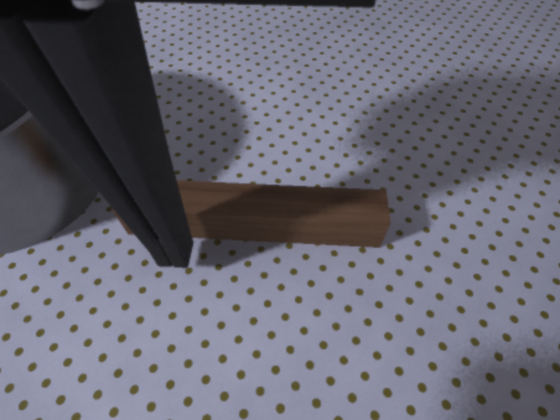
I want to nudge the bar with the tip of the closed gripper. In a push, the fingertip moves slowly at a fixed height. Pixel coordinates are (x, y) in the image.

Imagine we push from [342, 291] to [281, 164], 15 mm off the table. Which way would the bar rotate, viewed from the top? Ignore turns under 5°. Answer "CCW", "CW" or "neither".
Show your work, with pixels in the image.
In the image, it goes mostly up.
The center of mass is at [252, 212].
The push's line passes right of the center of mass.
Pushing up, right of the center of mass, turns it counterclockwise.
Answer: CCW
